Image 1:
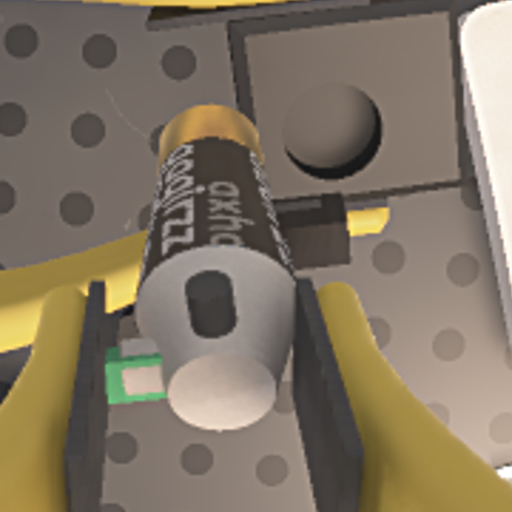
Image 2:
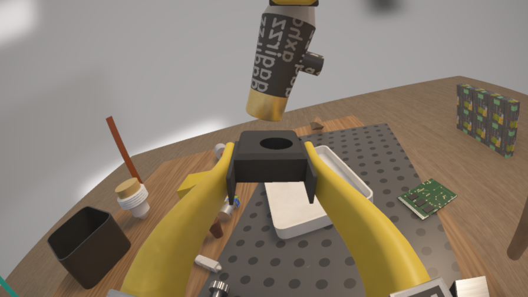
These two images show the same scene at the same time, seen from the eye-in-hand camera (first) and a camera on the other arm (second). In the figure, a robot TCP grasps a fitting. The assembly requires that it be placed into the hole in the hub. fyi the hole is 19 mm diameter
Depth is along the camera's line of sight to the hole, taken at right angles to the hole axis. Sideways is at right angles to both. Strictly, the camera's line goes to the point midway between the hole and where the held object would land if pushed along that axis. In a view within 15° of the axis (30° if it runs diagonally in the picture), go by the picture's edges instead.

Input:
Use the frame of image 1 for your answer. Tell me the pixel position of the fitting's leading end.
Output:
[209, 146]

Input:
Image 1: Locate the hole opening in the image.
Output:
[332, 131]

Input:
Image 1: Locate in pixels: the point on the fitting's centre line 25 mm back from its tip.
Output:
[214, 237]

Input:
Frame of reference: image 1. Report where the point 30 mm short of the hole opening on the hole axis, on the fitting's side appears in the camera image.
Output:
[360, 183]

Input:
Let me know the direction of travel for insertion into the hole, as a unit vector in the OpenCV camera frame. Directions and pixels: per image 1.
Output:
[0.00, -0.41, 0.91]

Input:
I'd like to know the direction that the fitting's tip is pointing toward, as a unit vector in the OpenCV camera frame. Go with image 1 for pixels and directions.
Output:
[0.01, -0.63, 0.77]

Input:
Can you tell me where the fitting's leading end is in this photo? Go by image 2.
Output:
[263, 114]

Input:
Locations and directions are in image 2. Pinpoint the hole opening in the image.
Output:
[276, 143]

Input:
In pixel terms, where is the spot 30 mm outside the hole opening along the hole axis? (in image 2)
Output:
[276, 90]

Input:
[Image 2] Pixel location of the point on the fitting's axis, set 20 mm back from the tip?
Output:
[275, 70]

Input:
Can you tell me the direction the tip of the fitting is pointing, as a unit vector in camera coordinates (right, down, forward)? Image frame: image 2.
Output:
[-0.25, 0.88, 0.41]

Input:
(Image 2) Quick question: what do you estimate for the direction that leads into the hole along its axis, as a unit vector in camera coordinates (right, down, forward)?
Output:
[0.01, 0.92, 0.38]

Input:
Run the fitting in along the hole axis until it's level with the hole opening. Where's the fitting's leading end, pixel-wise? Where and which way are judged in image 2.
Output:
[264, 160]

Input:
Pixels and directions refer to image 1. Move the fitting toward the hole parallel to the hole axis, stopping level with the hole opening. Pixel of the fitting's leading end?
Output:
[204, 111]

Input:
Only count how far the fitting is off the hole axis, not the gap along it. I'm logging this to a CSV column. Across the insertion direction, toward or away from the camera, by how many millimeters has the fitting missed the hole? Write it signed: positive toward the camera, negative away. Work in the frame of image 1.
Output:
11.8

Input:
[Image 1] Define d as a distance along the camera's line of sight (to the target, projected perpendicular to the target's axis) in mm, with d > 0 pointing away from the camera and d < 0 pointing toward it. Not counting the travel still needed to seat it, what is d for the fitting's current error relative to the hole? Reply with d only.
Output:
-11.8

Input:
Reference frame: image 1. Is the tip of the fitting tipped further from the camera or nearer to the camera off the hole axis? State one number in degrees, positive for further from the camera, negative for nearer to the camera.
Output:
-14

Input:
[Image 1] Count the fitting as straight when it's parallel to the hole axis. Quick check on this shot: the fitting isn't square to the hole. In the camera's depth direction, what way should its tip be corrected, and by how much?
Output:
Away from the camera, 14°

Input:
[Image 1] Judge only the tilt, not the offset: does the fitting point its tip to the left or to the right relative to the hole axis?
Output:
Right

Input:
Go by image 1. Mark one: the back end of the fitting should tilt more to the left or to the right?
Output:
right

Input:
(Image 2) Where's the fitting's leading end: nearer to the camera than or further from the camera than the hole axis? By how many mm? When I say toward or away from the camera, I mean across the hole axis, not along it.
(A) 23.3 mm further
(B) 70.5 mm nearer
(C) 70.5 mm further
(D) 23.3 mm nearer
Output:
D

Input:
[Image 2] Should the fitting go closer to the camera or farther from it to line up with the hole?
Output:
Farther
